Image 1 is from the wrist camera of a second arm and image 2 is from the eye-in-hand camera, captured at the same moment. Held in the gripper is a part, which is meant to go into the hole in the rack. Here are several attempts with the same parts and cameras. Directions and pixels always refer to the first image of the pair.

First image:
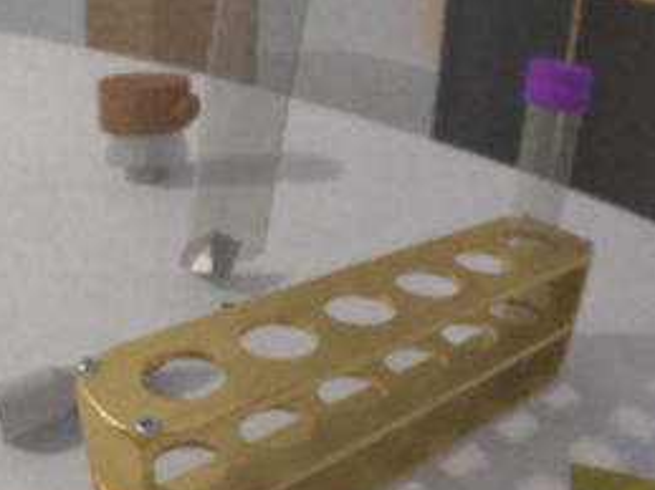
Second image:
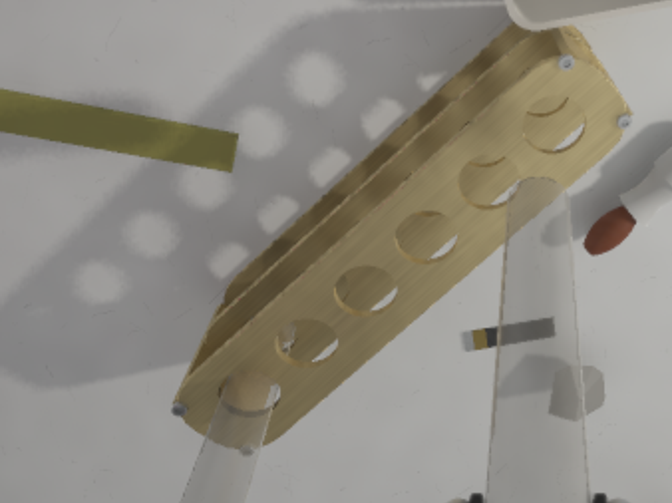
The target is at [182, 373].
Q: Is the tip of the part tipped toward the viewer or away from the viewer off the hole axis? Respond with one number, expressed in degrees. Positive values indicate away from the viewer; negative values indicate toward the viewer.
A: -1
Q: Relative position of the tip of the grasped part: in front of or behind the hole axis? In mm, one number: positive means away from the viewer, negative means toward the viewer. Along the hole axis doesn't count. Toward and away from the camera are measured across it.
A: 8.0
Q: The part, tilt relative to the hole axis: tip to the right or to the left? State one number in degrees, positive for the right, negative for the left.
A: -8
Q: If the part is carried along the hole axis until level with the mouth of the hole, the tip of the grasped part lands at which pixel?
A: [225, 353]

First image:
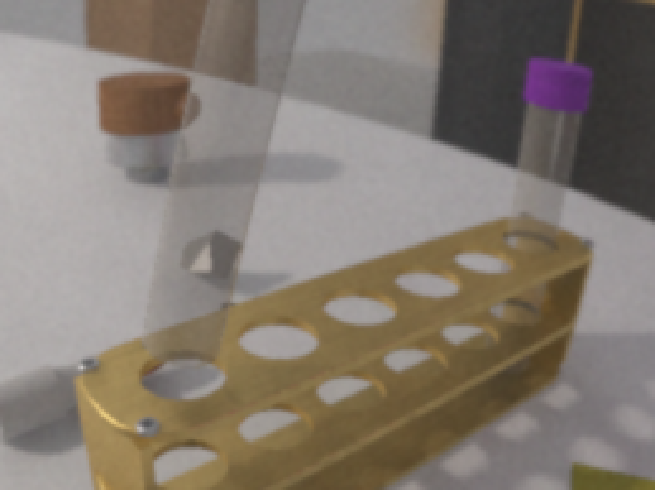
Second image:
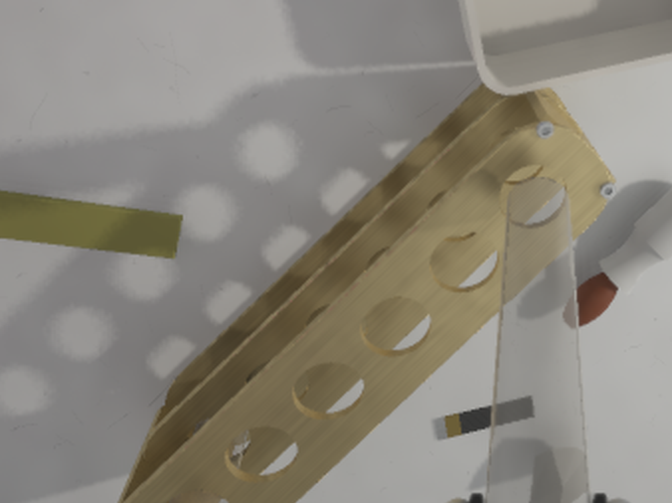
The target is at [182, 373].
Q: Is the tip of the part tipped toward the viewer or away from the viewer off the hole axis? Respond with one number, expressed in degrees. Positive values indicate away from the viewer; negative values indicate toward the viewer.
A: -3
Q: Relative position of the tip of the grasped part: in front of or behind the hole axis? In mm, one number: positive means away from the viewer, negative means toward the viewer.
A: -3.4
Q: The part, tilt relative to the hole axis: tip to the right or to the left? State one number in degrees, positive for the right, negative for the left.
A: -12
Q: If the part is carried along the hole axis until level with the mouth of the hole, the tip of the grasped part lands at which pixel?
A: [181, 382]

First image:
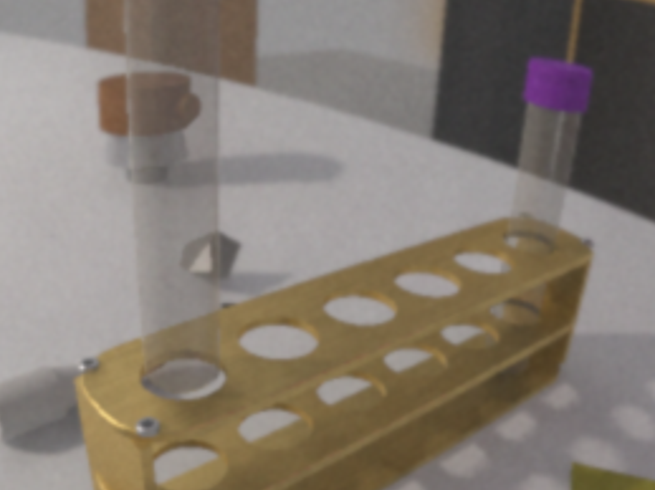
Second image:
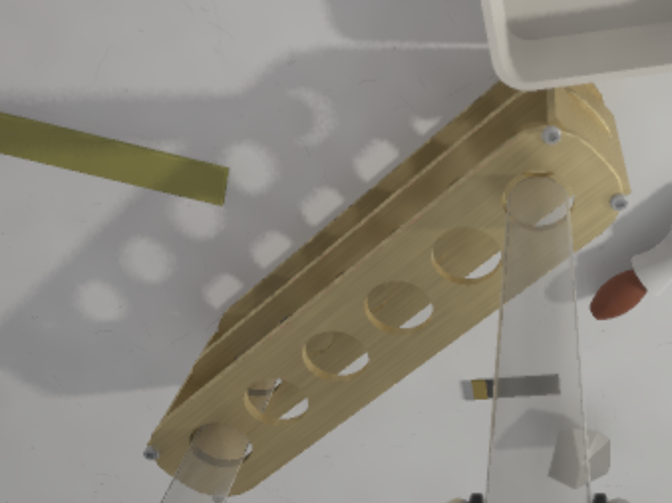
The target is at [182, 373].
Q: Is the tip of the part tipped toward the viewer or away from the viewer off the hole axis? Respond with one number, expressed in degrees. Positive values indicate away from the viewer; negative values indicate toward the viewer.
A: 0
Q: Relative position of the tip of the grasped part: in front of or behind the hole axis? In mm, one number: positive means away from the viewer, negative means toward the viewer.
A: 0.0
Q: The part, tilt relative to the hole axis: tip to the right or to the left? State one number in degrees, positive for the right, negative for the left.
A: 0
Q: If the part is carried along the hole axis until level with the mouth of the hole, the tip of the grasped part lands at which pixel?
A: [182, 373]

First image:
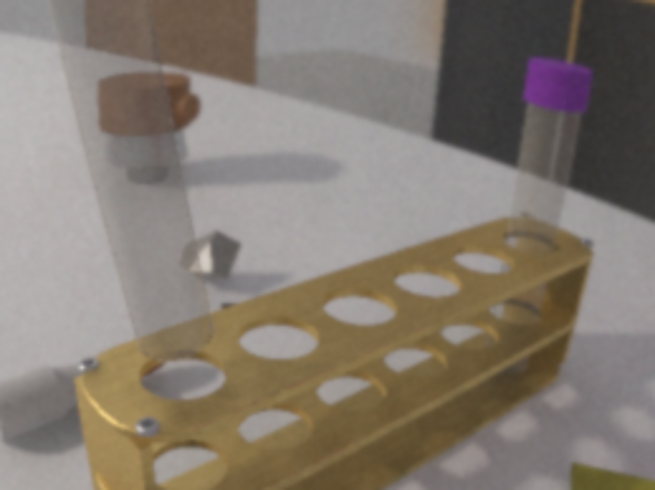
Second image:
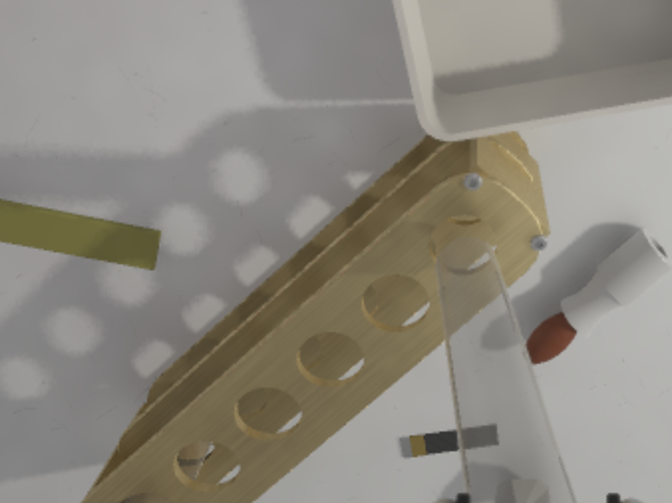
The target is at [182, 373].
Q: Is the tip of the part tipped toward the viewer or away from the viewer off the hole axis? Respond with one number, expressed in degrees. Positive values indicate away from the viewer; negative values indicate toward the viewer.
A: 6
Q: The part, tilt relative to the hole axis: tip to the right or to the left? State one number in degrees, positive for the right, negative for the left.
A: 9
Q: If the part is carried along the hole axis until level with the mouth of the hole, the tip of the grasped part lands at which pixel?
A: [178, 373]
